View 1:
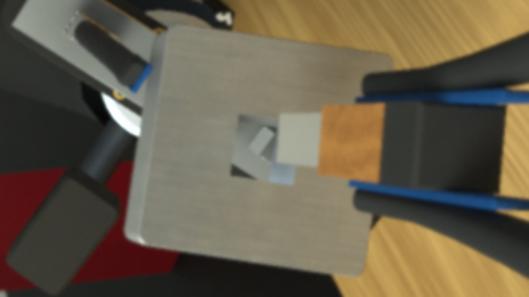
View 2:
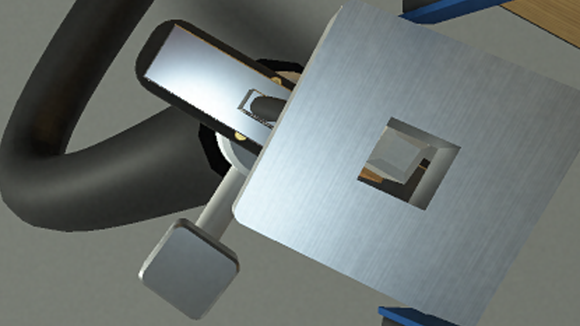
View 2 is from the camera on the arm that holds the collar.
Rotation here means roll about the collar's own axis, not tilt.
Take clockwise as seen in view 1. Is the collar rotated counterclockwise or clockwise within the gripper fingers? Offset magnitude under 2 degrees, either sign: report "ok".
counterclockwise
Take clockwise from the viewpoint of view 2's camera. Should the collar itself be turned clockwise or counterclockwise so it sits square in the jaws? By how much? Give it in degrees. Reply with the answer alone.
counterclockwise, 24 degrees
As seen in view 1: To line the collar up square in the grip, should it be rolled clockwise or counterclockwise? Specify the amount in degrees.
clockwise, 24 degrees
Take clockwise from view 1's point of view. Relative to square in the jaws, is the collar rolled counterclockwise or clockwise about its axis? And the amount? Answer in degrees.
counterclockwise, 24 degrees
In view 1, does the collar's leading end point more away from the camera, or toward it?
toward
